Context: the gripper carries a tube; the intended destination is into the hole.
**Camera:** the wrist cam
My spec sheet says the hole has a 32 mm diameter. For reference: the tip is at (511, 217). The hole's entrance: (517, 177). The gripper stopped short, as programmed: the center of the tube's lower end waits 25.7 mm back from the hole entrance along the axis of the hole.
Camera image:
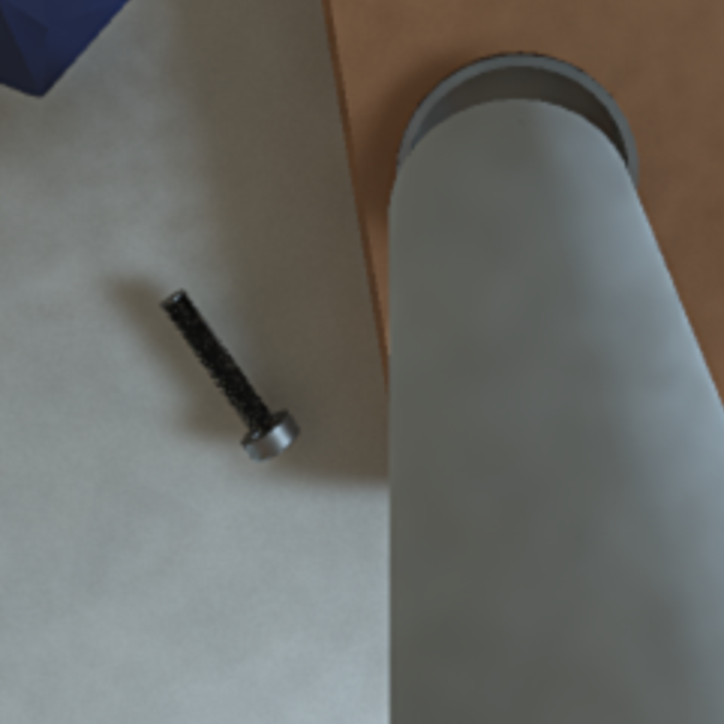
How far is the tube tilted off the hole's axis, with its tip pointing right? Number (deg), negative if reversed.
-1
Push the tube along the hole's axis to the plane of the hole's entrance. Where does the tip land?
(501, 175)
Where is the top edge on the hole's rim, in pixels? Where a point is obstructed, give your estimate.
(520, 66)
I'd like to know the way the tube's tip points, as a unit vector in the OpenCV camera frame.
[0.00, -0.45, 0.89]
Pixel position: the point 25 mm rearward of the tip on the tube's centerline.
(527, 301)
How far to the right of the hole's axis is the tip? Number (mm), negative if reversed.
-2.3
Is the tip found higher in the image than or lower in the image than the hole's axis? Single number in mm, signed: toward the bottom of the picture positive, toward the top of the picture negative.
-0.3
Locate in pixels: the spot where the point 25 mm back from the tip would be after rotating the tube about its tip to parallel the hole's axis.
(524, 270)
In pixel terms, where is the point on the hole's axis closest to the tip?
(529, 219)
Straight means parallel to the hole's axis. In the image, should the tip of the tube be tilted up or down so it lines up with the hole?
down
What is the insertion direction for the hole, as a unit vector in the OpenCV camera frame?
[0.02, -0.31, 0.95]
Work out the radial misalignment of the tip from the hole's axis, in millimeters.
2.3 mm
